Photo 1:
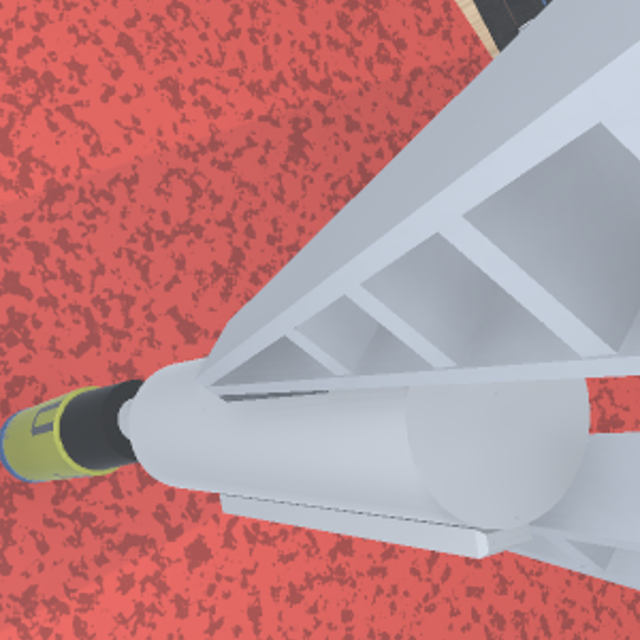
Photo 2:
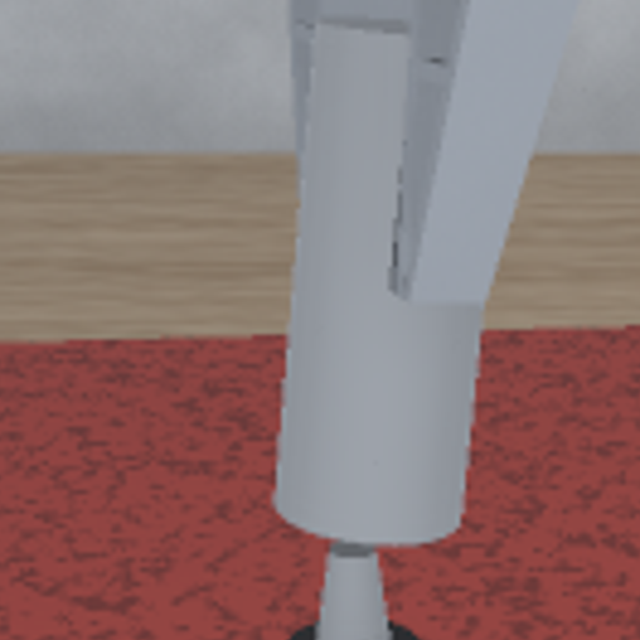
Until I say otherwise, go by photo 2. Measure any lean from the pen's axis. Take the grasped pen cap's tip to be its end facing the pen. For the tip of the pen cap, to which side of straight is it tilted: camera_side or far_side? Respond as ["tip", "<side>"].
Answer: ["tip", "camera_side"]

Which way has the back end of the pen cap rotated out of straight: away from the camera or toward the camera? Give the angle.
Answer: Away from the camera, 3°

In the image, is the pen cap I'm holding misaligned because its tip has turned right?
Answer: No

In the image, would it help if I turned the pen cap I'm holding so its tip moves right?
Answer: Yes

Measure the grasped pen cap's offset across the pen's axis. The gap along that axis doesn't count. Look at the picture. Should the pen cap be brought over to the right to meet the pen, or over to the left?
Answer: left

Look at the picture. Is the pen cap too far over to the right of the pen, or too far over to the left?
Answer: right

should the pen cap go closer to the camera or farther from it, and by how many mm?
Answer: closer to the camera, 2.0 mm

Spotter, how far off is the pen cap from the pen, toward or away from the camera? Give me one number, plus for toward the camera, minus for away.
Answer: -2.0 mm
